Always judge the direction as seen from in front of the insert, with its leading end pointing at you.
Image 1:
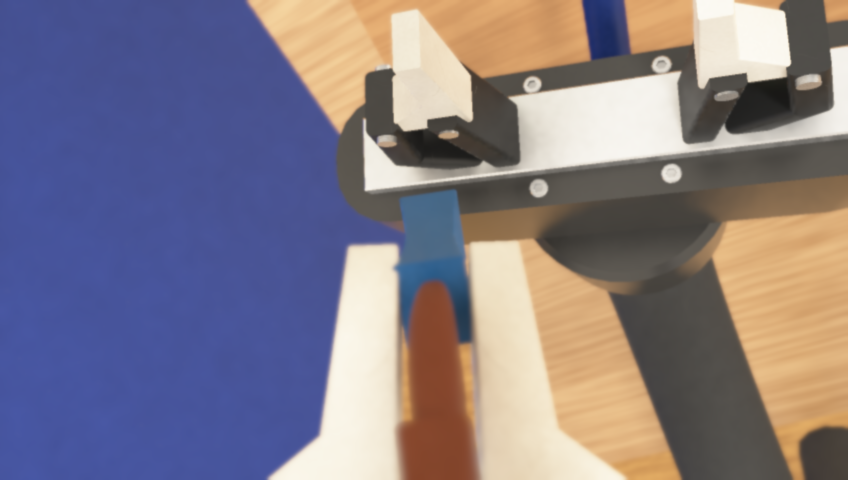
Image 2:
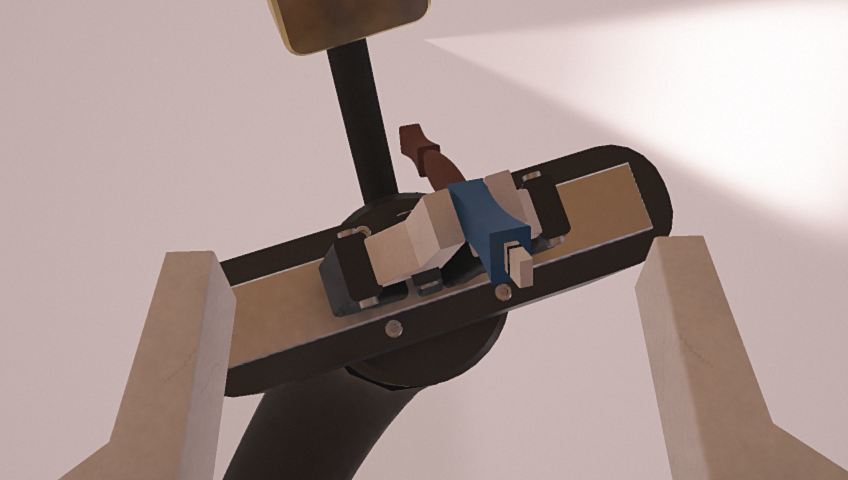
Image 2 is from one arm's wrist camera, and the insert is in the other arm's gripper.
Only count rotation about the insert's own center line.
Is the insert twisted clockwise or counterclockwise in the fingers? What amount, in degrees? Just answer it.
7.1° clockwise
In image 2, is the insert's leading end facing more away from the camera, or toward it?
toward
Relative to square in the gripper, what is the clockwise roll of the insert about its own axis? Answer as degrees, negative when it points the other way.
7.1
